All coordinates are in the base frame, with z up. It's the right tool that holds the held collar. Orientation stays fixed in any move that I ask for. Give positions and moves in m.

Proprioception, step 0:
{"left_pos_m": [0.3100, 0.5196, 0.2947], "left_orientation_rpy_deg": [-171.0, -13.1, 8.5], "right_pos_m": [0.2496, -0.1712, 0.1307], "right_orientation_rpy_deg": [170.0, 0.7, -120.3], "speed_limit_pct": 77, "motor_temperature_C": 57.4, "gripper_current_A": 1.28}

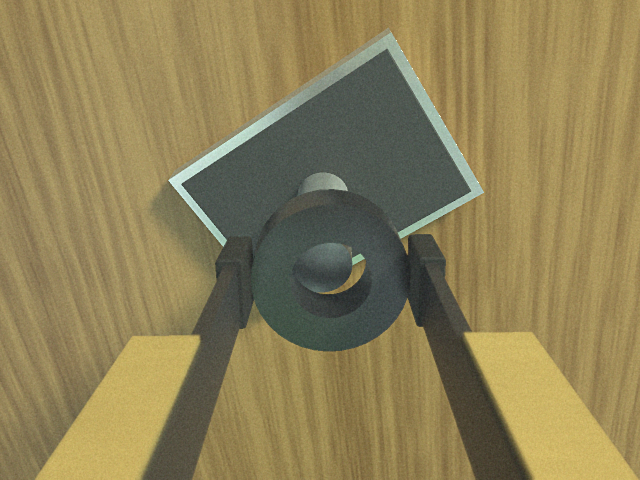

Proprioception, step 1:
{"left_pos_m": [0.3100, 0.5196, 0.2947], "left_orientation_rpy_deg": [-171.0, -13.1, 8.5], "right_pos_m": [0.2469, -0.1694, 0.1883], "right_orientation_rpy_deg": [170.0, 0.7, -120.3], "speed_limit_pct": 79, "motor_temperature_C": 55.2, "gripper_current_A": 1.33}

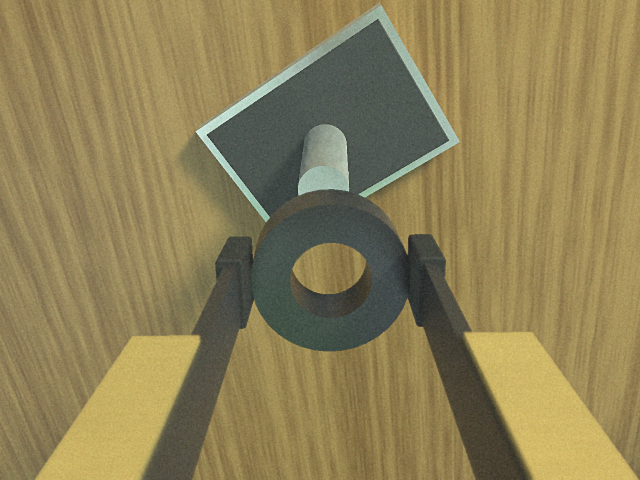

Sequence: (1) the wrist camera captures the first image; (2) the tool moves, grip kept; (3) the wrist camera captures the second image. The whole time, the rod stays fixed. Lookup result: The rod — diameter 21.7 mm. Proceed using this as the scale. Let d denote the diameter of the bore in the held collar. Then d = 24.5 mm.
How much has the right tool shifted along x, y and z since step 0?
[-0.0027, 0.0018, 0.0576]

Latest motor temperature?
55.2 C

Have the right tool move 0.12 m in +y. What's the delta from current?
[0.0000, 0.1200, 0.0000]
